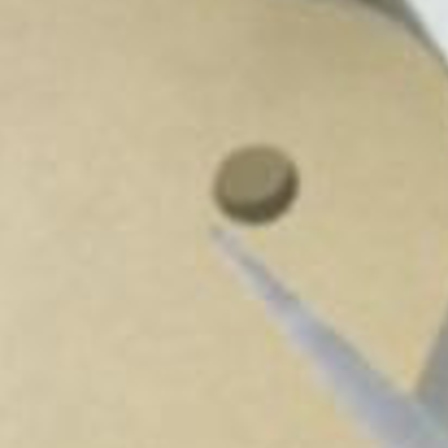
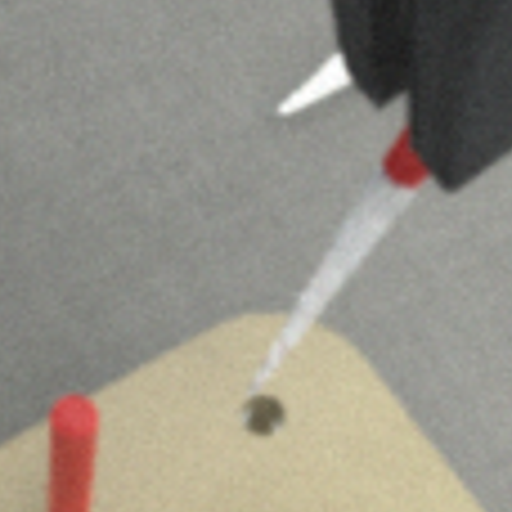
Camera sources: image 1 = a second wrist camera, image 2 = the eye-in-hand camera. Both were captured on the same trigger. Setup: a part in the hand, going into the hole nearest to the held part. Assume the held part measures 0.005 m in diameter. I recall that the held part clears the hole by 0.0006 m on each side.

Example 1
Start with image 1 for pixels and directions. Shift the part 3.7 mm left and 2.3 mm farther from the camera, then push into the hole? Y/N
No. That move goes the wrong way. Tilt the part's rear end 14.7 degrees left and 11.7 degrees closer to the camera, pivoting on its tip. Shift the part 3.7 mm right and 2.3 mm farther from the camera. Then slide it straight in.
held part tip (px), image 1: (214, 233)
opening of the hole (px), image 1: (256, 185)
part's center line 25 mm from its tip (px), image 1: (382, 410)
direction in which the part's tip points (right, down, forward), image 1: [-0.56, -0.35, 0.75]
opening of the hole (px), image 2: (263, 415)
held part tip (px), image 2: (250, 393)
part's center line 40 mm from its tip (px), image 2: (390, 189)
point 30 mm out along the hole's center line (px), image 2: (296, 309)
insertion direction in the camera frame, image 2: [-0.24, 0.43, 0.87]
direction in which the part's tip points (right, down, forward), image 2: [-0.47, 0.56, 0.68]
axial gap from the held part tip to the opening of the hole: 12.5 mm
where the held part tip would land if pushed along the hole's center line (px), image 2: (238, 433)
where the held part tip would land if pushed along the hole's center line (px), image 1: (197, 172)
